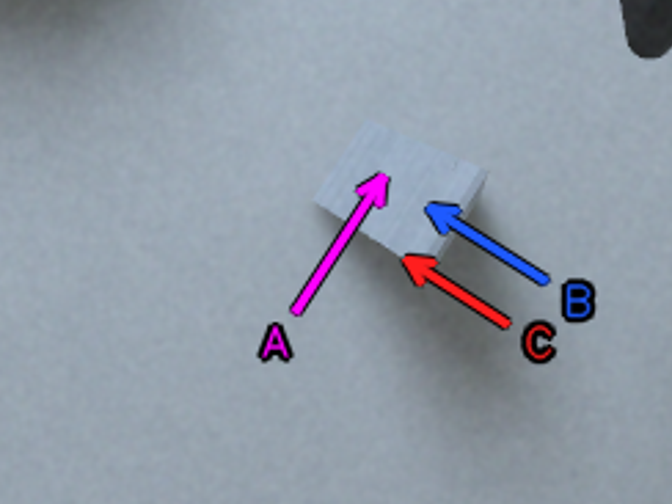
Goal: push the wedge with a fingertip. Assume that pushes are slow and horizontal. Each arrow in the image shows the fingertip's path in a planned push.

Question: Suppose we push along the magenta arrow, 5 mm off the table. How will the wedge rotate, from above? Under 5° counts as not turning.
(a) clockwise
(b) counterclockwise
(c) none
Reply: a
